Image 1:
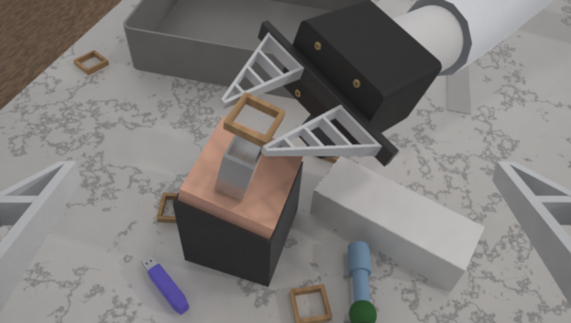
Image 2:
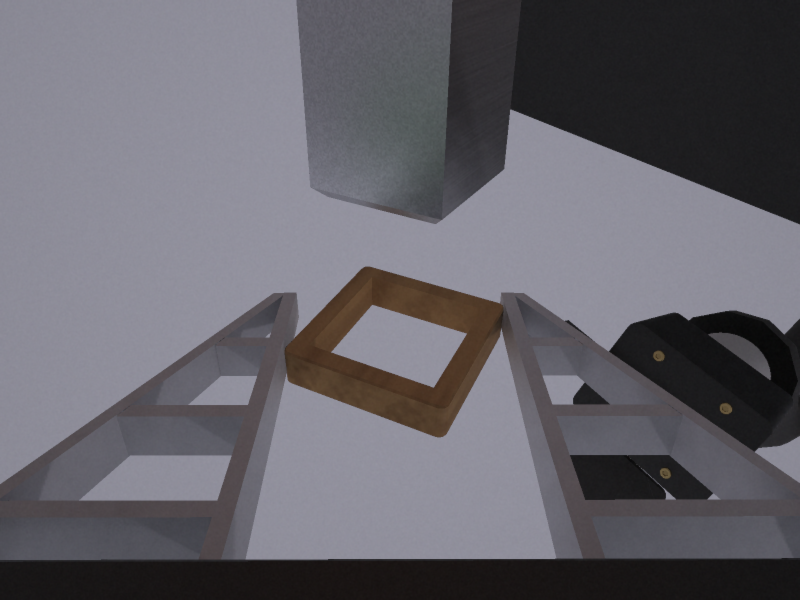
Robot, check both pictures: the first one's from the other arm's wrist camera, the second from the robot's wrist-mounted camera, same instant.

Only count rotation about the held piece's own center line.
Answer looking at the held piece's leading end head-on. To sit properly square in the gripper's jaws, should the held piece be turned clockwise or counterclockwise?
counterclockwise
